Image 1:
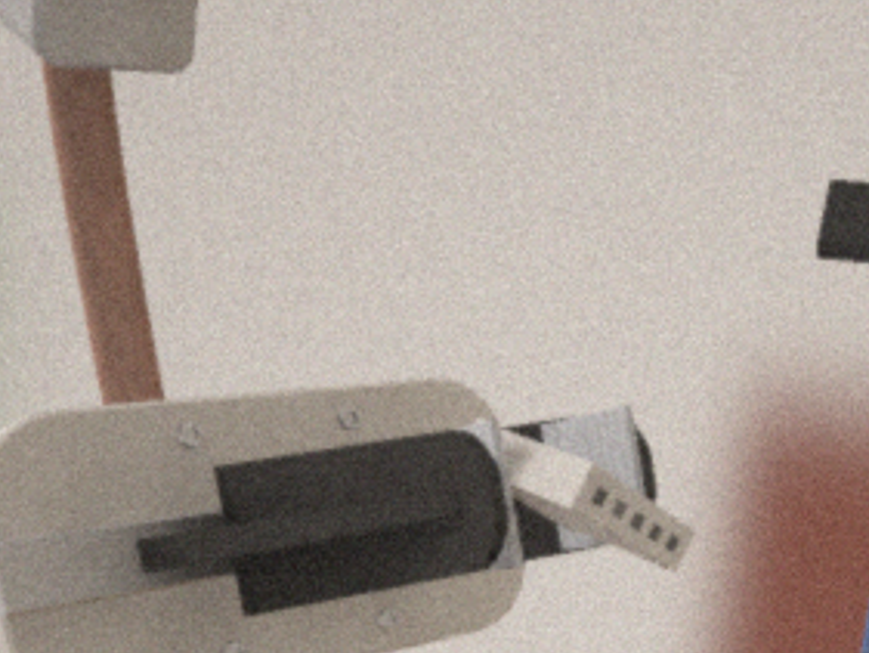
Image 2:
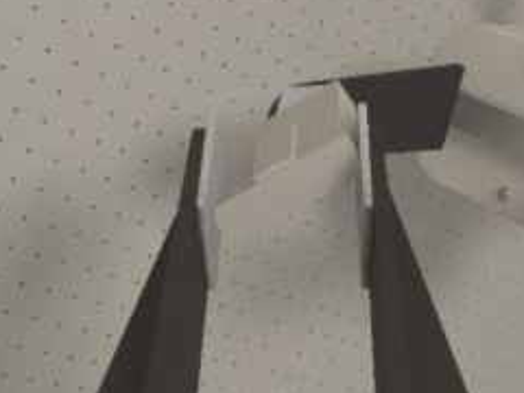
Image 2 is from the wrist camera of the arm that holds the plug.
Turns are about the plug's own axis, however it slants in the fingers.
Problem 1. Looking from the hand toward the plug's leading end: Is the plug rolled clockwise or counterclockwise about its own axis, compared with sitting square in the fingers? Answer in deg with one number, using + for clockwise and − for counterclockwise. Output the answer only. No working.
-32
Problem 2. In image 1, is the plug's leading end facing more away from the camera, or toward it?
Toward
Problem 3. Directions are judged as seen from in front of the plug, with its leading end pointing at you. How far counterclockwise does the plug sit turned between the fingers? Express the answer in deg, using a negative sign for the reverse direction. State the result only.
-32
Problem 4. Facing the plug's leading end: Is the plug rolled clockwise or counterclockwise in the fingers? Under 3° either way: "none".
Clockwise
